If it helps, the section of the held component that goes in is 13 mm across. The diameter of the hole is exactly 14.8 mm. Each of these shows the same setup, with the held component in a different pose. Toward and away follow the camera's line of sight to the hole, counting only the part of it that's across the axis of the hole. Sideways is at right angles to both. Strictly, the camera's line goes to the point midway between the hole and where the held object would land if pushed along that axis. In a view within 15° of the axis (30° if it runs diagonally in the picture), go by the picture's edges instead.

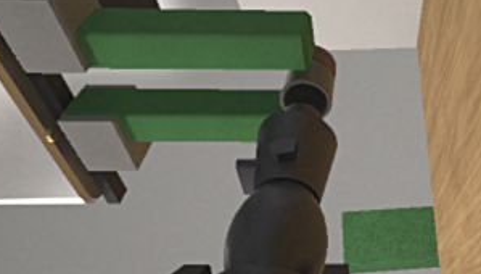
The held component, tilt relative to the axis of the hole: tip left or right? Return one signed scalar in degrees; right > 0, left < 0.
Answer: 0.0
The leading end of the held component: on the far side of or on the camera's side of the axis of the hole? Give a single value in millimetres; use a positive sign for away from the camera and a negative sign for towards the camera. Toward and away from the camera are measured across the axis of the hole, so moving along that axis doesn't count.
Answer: -0.4
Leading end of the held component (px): (302, 118)

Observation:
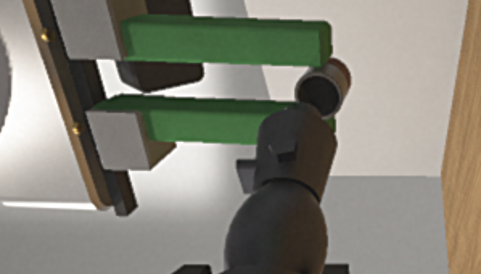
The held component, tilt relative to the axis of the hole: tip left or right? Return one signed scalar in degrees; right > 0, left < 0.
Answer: -3.7
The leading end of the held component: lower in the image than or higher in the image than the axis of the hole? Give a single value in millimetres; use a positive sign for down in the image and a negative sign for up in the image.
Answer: 1.6
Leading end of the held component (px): (302, 118)

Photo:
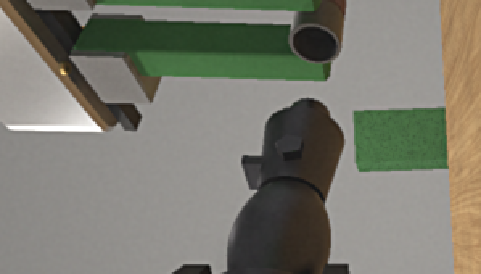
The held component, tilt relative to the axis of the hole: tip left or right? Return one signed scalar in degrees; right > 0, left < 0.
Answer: 2.7
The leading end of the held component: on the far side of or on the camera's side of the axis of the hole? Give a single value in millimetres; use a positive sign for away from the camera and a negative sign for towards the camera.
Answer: 6.7
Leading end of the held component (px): (310, 113)

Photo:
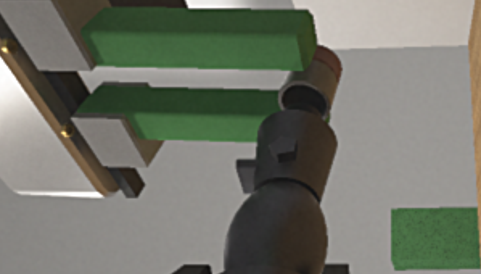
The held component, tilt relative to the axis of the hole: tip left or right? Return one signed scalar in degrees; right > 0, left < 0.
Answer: -5.4
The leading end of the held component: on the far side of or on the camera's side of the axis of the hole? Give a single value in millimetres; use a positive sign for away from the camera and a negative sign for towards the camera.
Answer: 1.9
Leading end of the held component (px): (302, 118)

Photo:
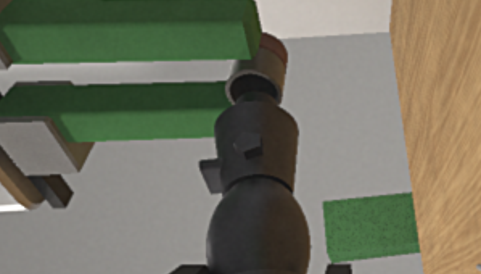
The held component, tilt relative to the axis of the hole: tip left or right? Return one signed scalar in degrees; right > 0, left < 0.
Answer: -7.8
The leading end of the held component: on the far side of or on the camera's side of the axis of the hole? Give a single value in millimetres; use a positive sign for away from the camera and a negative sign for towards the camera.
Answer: 1.1
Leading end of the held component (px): (256, 107)
